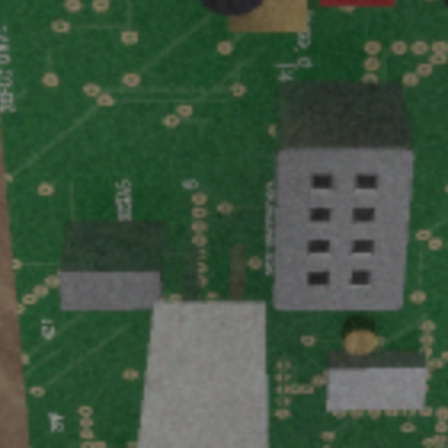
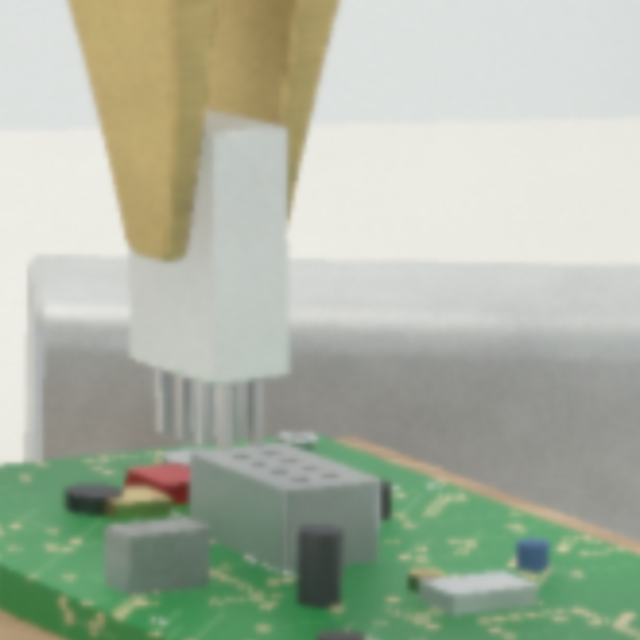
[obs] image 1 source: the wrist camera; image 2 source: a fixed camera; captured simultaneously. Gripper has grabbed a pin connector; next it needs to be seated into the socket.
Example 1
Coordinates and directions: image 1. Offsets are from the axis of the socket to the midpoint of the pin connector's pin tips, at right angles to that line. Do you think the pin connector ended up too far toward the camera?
No

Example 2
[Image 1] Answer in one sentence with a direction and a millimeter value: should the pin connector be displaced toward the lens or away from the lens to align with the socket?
It should be displaced 2.5 mm toward the lens.
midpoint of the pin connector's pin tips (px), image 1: [216, 300]
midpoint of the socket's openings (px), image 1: [341, 232]
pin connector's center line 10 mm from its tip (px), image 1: [210, 414]
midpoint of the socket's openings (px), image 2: [284, 466]
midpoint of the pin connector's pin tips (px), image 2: [210, 439]
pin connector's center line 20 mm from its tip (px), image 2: [207, 229]
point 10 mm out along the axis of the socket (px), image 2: [287, 363]
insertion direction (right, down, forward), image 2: [-0.01, 0.99, 0.15]
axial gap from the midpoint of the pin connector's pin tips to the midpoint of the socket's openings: 4.1 mm
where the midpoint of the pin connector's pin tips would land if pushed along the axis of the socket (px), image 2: [209, 481]
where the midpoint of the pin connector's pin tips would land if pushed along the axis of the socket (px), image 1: [218, 258]

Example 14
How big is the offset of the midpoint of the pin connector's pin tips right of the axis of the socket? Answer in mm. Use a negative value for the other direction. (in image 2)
-7.0

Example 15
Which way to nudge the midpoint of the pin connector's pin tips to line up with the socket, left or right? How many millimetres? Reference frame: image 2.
7.0 mm right

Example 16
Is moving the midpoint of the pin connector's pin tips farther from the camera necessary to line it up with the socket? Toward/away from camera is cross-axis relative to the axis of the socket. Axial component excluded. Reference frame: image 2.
yes

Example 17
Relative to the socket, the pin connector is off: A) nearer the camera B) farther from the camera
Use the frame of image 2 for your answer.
A
